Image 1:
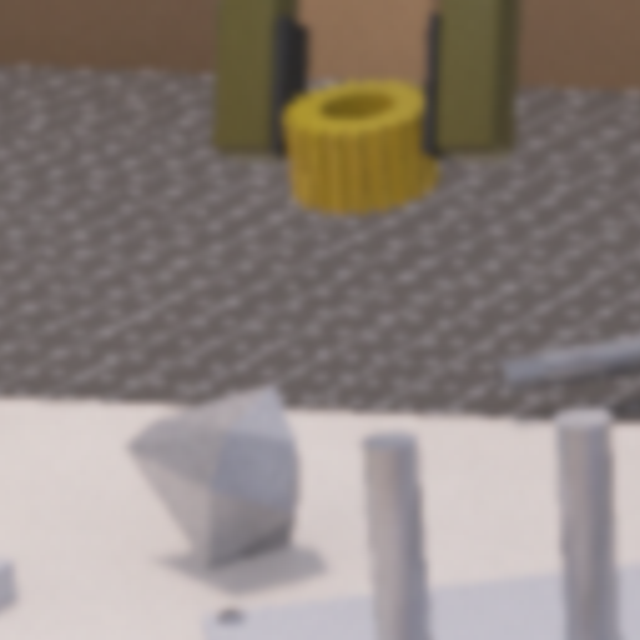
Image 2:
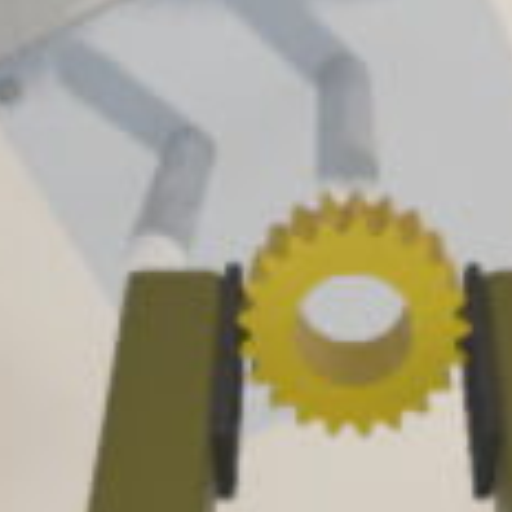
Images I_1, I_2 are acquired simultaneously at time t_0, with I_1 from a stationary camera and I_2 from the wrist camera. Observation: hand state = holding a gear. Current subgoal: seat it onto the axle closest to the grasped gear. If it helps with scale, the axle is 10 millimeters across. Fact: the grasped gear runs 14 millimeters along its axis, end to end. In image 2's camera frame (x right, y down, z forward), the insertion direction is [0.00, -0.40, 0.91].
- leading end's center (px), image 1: [366, 186]
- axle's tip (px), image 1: [389, 439]
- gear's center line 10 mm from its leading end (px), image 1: [360, 129]
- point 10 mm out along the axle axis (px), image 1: [385, 384]
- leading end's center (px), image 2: [352, 291]
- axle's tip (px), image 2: [347, 175]
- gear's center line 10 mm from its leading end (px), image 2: [353, 319]
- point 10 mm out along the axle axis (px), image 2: [348, 199]
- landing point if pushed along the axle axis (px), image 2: [347, 159]
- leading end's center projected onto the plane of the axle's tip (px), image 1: [385, 444]

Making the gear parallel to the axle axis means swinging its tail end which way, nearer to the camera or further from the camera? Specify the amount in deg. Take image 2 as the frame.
9 degrees further

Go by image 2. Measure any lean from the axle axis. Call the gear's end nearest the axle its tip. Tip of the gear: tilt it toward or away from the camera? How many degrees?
Toward, 9°

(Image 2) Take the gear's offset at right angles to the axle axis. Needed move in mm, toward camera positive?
-2.6 mm

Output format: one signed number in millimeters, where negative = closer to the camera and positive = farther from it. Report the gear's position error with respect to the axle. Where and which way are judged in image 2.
-2.6
